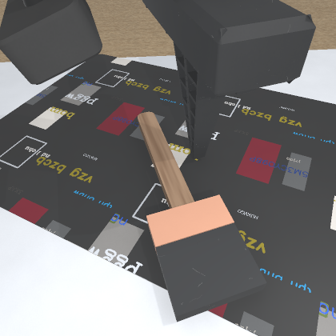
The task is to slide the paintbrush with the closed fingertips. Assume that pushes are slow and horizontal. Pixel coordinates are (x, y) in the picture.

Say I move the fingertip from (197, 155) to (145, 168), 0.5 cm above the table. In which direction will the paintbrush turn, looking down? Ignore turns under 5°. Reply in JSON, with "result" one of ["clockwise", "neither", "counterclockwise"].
{"result": "counterclockwise"}

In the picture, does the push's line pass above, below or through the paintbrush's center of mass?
Above it

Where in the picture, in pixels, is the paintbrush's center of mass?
(183, 208)

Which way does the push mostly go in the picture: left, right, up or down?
left
